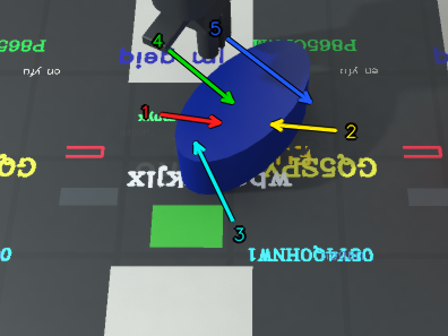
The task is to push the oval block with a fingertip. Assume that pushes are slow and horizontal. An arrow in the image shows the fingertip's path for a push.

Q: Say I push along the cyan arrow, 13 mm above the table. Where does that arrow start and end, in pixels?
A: From [232, 220] to [195, 143]

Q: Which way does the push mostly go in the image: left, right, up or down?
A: up

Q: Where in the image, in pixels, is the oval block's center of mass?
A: [244, 116]

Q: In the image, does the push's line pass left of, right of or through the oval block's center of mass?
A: Left of it

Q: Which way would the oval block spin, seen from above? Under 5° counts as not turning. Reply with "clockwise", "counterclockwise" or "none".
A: clockwise
